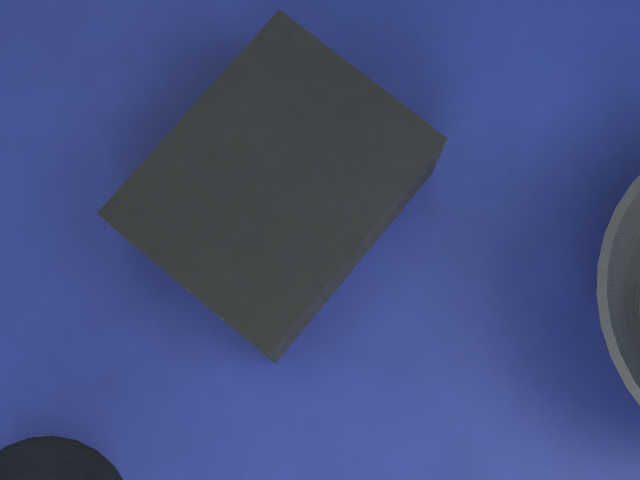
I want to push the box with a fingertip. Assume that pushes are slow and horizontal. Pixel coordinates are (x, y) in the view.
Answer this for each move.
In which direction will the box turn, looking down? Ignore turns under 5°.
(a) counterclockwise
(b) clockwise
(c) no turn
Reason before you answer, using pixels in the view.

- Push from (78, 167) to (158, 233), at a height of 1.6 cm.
Center of mass: (277, 192)
Looking along the push, its line passes 4.1 cm right of the center of mass.
Pushing on the right turns it counterclockwise.
Answer: a
